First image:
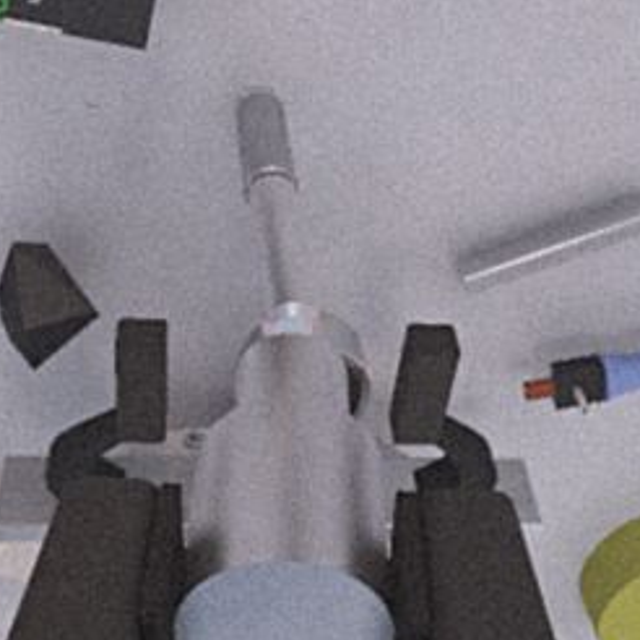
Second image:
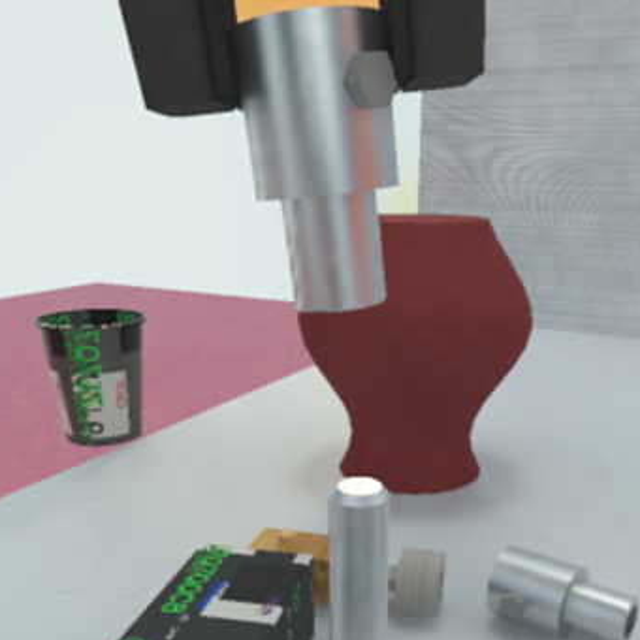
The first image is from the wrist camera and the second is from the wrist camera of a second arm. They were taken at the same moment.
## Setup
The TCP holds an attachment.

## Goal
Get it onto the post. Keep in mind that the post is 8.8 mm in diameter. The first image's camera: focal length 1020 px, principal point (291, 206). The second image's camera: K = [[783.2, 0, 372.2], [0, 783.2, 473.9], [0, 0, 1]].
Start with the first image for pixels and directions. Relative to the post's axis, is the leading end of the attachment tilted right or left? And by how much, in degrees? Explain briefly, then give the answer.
Leading end at (292, 375)
30 mm back along its center line: (285, 581)
If it were straight, that would be at (321, 583)
The difference has a component of 35.5 px left
At about 10.48 px/mm, that's 35.5 / 10.48 = 3.4 mm
Its back end leans asin(3.4 / 30) = 7° that way, so its leading end points right
So: 7° right
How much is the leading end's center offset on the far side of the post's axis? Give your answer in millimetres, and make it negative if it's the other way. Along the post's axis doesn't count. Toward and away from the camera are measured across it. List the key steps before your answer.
The first image: leading end at (292, 375), post at (292, 332)
The second image: leading end at (340, 304), post at (359, 485)
Let g be the gap along the axis, d the offset away from the first image's camera, and s the offset to the right in the first image
s ≈ -0.9 mm
In the first image it looks 5.1 mm out along the axis: 0.63 g + 0.78 d = 5.1
In the second image it looks 26.4 mm out along the axis: 0.92 g - 0.38 d + 0.06 s = 26.4
Solving: g = 23.6 mm, d = -12.5 mm
So: -12.5
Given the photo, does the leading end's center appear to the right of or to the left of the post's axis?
Left
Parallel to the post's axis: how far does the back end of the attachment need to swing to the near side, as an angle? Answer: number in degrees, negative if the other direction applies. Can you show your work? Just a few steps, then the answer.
If it were straight, the attachment would be seen about 41° from end-on
It's seen about 40° from end-on
Its back end leans 41 - 40 = 1° to the near side, so its leading end points to the far side
So: -1
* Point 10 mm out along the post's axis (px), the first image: (299, 377)
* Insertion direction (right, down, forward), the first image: [-0.09, -0.52, 0.85]
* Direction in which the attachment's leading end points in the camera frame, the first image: [0.02, -0.51, 0.86]
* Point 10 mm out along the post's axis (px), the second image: (360, 418)
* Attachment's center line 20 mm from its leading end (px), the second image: (323, 155)
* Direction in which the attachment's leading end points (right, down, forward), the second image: [0.10, 0.93, 0.36]
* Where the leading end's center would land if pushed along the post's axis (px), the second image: (340, 456)
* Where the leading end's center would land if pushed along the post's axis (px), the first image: (276, 263)
